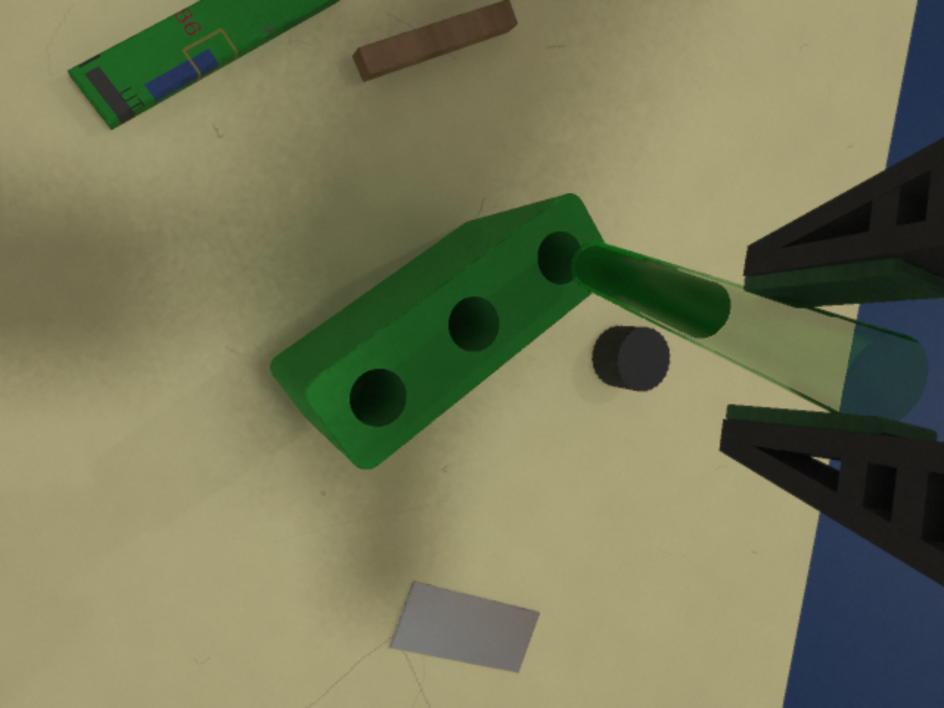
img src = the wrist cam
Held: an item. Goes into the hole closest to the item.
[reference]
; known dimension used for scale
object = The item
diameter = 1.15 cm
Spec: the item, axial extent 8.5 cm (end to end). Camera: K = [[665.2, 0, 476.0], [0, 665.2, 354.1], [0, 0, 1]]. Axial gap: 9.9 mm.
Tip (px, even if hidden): [592, 265]
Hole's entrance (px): [560, 258]
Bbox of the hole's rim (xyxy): [537, 231, 583, 284]
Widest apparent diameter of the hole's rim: 53 px
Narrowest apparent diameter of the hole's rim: 46 px
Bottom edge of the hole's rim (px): [562, 284]
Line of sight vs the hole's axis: 31.1°
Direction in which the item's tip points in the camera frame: [-0.23, -0.28, 0.93]
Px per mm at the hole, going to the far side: 3.5
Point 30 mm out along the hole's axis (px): [636, 249]
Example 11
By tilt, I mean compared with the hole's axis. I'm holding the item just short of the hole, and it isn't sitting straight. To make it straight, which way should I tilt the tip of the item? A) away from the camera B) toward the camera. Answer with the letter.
B
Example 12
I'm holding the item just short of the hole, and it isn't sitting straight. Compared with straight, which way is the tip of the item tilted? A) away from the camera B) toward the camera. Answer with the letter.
A
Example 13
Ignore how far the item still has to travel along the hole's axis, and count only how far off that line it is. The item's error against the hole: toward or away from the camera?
Away
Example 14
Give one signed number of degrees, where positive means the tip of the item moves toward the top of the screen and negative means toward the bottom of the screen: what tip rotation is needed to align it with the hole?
-10.7
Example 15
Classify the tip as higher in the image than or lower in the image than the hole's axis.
Lower
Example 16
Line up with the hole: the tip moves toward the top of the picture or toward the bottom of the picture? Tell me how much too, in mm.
Up, 2.5 mm
